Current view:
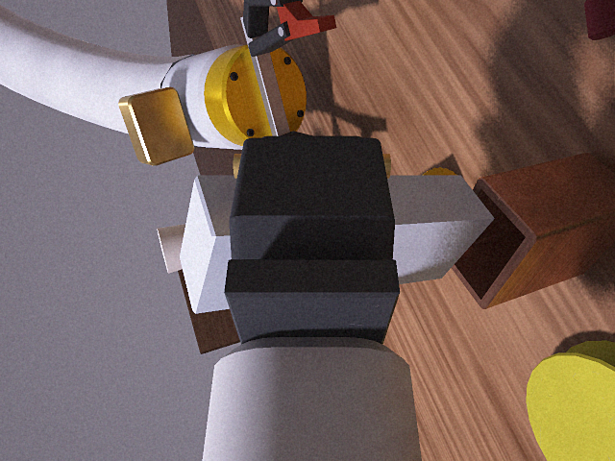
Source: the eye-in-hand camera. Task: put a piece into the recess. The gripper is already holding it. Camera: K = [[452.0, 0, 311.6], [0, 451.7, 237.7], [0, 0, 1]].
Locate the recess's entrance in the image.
(481, 246)
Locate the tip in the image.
(452, 228)
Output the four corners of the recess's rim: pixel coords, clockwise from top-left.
(481, 188), (525, 237), (481, 299), (446, 253)
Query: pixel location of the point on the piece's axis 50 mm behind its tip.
(319, 238)
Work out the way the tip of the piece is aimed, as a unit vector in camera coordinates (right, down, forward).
[0.88, -0.07, 0.47]
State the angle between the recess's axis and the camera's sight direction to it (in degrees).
51 deg
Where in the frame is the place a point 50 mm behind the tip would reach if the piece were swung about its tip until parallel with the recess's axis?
(313, 267)
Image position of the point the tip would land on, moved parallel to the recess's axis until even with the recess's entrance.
(463, 225)
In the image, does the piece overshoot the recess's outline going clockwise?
Yes.
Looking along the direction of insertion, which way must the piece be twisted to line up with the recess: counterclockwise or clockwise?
counterclockwise
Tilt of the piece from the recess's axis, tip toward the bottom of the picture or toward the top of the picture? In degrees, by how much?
Down, 8 deg
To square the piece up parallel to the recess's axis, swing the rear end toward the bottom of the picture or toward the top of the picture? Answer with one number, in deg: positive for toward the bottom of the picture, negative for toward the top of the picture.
8
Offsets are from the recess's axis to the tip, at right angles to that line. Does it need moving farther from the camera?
No.
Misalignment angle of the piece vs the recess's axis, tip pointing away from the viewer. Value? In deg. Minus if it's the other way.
10
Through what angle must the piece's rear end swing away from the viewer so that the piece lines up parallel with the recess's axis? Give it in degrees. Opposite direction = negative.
10
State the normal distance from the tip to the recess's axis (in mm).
9.6 mm
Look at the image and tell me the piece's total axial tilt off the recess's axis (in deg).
13 deg
